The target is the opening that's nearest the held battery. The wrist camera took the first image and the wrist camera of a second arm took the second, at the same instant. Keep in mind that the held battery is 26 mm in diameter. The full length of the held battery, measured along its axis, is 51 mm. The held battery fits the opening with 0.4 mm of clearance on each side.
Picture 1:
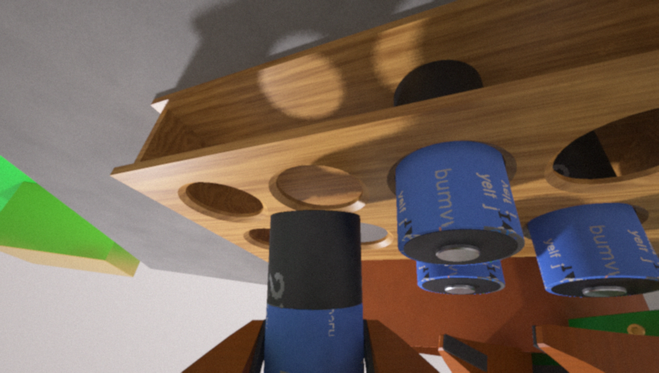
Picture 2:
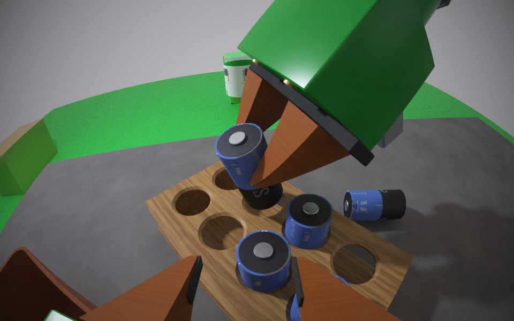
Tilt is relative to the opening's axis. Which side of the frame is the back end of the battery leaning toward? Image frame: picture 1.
Right

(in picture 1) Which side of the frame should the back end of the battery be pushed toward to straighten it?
Left

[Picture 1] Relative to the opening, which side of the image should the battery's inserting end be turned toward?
Right

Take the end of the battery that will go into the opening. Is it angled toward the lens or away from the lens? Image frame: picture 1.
Toward the lens

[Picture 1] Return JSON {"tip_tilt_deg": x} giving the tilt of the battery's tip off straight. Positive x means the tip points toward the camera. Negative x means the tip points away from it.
{"tip_tilt_deg": 17.0}
